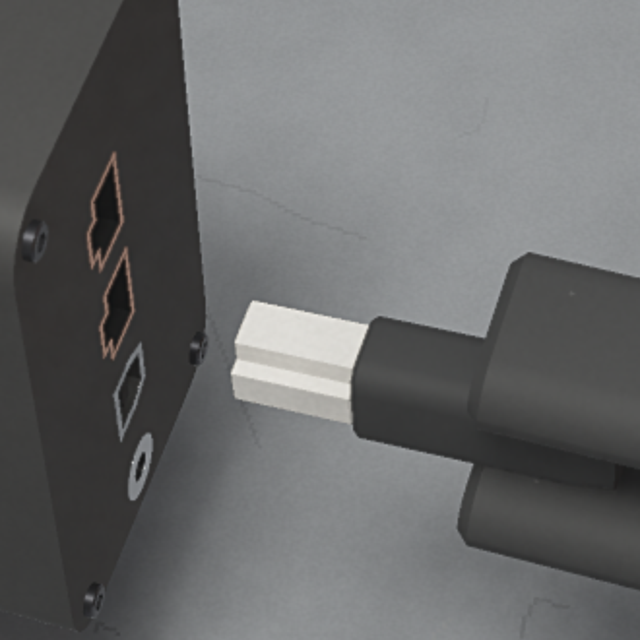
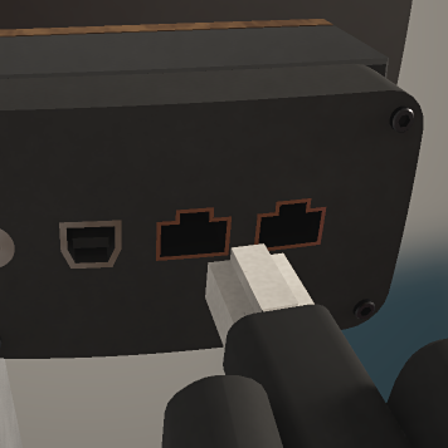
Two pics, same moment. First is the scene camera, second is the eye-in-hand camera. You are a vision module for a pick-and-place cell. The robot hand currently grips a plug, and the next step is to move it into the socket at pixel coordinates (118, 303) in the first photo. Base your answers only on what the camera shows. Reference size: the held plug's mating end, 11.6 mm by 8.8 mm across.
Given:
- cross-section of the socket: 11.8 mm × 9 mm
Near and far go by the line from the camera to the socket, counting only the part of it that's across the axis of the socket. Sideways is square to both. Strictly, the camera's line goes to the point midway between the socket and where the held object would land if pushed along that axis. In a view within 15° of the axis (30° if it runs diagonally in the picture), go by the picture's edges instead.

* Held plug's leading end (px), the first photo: (246, 350)
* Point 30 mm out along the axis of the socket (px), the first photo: (348, 358)
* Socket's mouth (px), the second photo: (193, 239)
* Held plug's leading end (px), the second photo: (243, 274)
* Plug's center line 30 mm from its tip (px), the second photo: (315, 421)
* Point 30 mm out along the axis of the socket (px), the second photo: (231, 353)
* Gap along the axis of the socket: 18.6 mm
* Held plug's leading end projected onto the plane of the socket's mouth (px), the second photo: (217, 212)
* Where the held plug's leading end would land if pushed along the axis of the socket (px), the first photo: (102, 316)

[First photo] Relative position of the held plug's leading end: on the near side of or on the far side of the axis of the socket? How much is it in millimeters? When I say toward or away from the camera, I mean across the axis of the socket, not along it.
Near side, 6.2 mm

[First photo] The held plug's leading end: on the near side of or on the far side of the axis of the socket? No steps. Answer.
Near side

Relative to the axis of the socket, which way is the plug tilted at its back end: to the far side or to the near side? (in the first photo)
Near side

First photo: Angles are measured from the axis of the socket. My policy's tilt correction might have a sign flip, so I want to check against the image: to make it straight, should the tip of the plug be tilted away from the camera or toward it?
The tip should be tilted toward the camera.

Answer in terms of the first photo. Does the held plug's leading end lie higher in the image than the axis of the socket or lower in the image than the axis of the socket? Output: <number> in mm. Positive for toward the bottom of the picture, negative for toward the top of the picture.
1.9

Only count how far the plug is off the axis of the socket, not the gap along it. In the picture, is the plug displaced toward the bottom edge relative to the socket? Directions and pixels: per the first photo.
Yes

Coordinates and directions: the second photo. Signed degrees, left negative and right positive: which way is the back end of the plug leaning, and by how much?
+2°

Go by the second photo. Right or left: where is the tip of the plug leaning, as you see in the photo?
left
